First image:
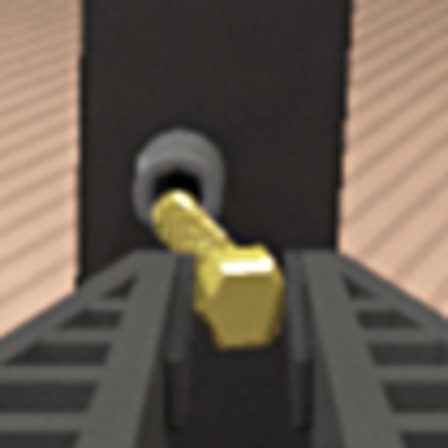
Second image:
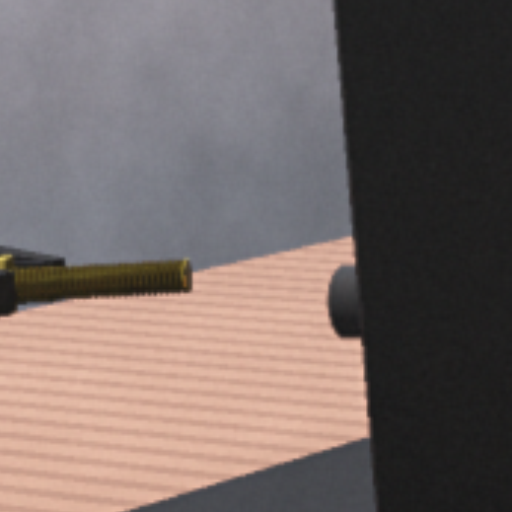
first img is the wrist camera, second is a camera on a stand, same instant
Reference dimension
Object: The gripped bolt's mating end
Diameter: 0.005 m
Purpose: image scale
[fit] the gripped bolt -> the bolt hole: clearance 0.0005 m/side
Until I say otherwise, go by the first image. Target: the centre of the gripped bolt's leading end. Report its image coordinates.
(176, 216)
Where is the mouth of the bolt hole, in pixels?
(177, 196)
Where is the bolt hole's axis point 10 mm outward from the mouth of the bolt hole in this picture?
(174, 220)
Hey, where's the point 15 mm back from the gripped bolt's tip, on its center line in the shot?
(210, 260)
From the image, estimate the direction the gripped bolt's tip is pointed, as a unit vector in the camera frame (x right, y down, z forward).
[-0.25, -0.28, 0.93]
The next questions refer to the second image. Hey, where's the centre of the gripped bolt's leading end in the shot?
(189, 275)
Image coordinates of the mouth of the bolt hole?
(342, 301)
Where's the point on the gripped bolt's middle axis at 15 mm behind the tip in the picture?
(79, 282)
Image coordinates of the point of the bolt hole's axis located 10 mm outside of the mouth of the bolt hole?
(274, 302)
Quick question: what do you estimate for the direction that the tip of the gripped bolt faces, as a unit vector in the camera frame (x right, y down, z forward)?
[1.00, -0.06, 0.02]
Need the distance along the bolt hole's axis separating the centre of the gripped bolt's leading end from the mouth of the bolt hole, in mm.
22
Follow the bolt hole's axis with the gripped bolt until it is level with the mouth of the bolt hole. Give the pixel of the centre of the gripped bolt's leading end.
(338, 274)
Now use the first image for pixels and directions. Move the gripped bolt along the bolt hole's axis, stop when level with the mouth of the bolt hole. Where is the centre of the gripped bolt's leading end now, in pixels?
(182, 164)
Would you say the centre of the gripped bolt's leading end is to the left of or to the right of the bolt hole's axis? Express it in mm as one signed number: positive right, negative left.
1
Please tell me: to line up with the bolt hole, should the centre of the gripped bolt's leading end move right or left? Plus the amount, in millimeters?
1 mm left
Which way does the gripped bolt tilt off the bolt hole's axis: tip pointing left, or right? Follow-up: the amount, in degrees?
15° left
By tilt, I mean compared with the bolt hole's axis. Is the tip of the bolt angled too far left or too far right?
Too far left
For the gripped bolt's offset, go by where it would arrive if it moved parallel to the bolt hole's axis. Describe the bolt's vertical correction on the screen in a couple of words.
Move it down
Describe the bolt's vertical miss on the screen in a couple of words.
Too far up
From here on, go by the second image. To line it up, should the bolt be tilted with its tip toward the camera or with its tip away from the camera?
Tilt it 14° with its tip toward the camera.
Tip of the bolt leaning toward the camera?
No
